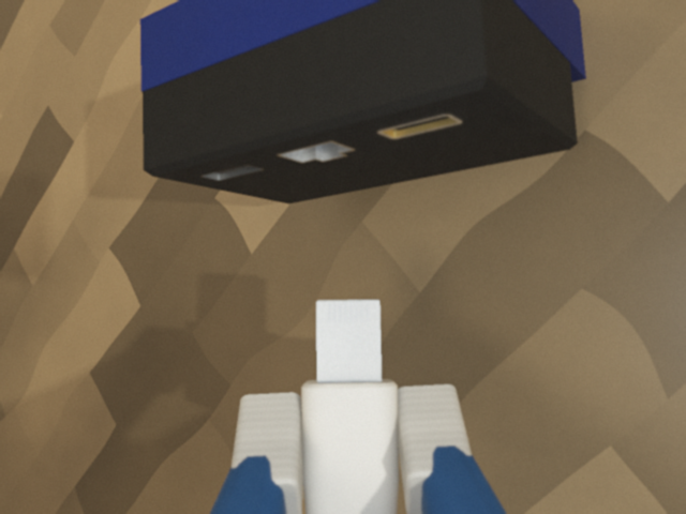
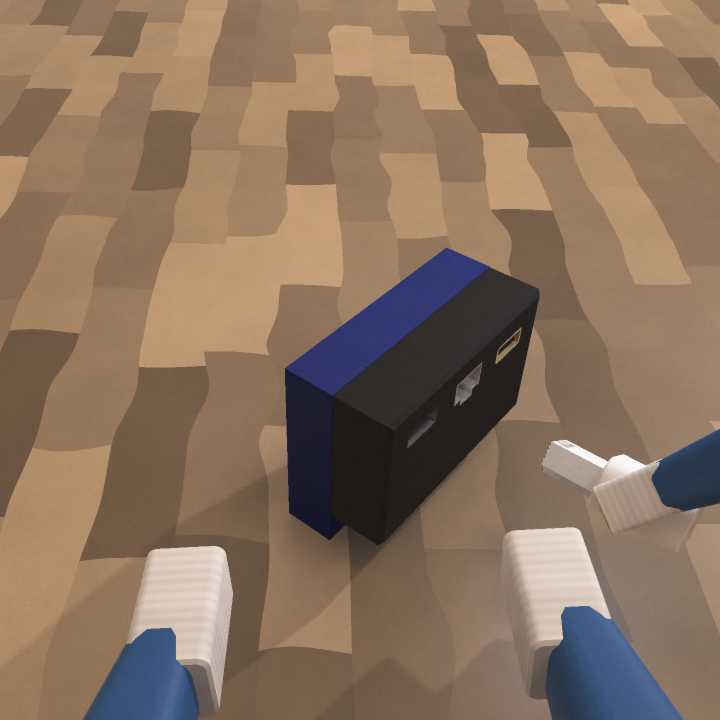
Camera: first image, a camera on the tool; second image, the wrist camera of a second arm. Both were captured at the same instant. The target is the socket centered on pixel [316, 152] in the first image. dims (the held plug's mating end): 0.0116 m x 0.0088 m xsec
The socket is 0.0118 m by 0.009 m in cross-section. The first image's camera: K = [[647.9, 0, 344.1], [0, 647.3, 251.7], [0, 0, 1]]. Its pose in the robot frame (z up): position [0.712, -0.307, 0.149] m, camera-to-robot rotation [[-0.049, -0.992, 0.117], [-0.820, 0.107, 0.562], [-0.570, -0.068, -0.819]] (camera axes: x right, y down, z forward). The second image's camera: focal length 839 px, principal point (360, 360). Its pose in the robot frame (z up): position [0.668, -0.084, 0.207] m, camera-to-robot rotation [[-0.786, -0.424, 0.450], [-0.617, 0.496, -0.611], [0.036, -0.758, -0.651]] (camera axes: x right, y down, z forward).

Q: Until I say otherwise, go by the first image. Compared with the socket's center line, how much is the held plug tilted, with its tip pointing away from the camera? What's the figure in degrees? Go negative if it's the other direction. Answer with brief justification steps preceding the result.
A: Tip at (347, 300)
30 mm back along its center line: (350, 464)
If it were straight, that would be at (356, 464)
The difference has a component of 0.2 px towards the camera
At about 1.14 px/mm, that's 0.2 / 1.14 = 0.2 mm
Its back end leans asin(0.2 / 30) = 0° that way
=> 0
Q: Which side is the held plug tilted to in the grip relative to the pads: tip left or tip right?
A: Right
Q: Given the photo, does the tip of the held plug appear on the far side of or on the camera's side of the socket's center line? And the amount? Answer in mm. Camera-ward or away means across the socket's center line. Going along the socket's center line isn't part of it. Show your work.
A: The first image: tip at (347, 300), socket at (316, 152)
The second image: tip at (553, 451), socket at (468, 384)
Let g be the gap along the axis, d the offset away from the first image's camera, and s the offset to the right in the first image
s ≈ 4.6 mm
In the first image it looks 28.0 mm out along the axis: 0.96 g + 0.27 d - 0.01 s = 28.0
In the second image it looks 5.4 mm across the axis (down is positive): 0.99 d - 0.16 s = 5.4
Solving: g = 27.5 mm, d = 6.2 mm
=> 6.2 mm to the far side
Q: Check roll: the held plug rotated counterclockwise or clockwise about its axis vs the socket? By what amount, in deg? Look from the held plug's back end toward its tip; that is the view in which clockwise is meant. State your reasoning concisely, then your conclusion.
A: Across its tip, its midline runs from (317, 301) to (378, 300)
Matched to the socket, that would run from (323, 302) to (373, 299)
So it's rolled about 35° clockwise
=> 35 degrees clockwise
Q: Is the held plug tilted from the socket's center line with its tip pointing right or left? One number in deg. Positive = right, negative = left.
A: 2
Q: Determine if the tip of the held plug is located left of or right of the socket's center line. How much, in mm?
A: 4.6 mm right
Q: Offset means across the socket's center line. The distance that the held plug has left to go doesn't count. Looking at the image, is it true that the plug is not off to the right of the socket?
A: No
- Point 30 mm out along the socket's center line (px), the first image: (323, 315)
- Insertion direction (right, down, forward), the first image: [-0.05, -0.99, 0.12]
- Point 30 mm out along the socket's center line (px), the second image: (567, 435)
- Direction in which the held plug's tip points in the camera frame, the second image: [-0.77, -0.42, 0.48]
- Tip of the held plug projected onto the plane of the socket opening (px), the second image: (464, 404)
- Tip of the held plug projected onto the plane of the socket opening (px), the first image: (340, 159)
